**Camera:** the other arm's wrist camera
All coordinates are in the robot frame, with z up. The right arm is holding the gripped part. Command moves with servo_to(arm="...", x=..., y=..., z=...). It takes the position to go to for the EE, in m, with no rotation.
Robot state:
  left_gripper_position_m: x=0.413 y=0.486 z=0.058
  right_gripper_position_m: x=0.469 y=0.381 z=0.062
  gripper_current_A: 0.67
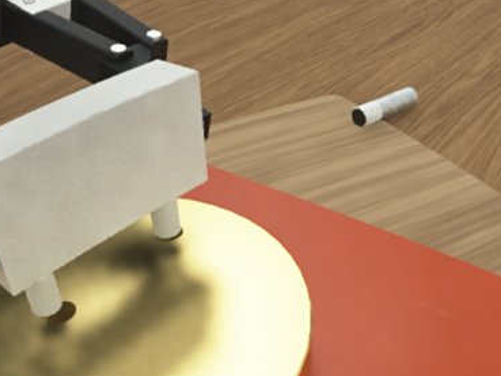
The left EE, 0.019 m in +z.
servo_to(arm="left", x=0.413, y=0.486, z=0.077)

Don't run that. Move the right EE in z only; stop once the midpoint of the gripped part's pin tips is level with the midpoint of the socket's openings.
servo_to(arm="right", x=0.469, y=0.381, z=0.059)
